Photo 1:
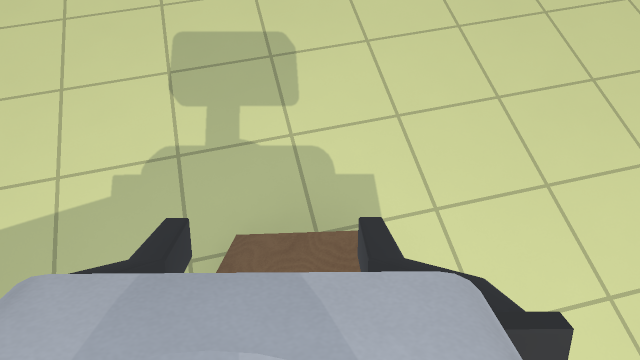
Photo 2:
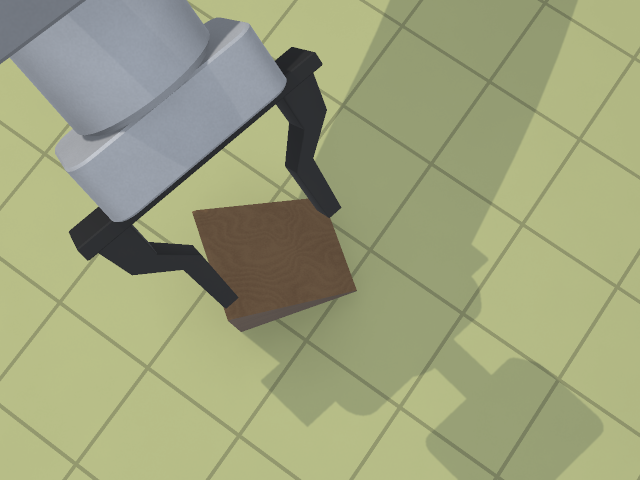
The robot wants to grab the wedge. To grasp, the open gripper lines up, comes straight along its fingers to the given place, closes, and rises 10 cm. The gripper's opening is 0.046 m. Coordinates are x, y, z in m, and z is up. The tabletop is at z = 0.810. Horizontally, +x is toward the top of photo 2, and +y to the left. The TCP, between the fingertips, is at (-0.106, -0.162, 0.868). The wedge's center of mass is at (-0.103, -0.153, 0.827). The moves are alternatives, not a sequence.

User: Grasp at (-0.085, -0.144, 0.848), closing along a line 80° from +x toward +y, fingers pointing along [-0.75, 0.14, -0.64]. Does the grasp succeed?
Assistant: No

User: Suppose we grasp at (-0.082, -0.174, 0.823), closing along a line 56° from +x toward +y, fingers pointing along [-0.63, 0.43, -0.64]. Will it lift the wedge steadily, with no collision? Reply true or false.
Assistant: false
